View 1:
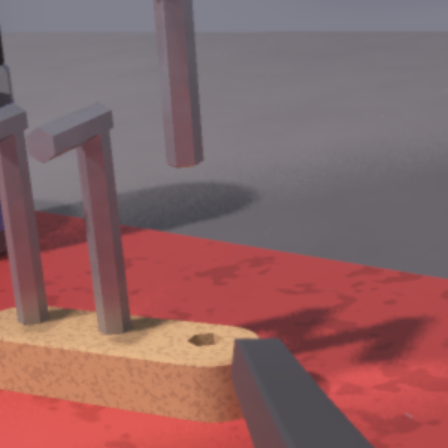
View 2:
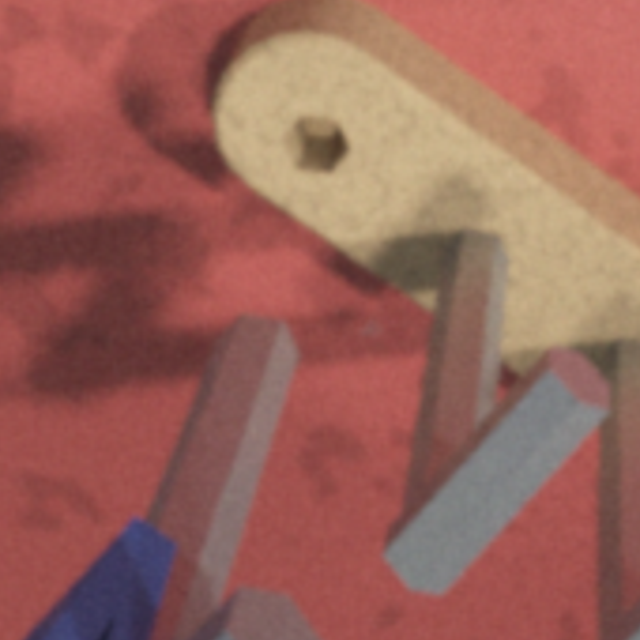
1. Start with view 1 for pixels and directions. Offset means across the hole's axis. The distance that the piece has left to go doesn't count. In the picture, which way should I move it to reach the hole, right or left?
right
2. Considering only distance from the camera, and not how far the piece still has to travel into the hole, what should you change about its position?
Move it closer to the camera
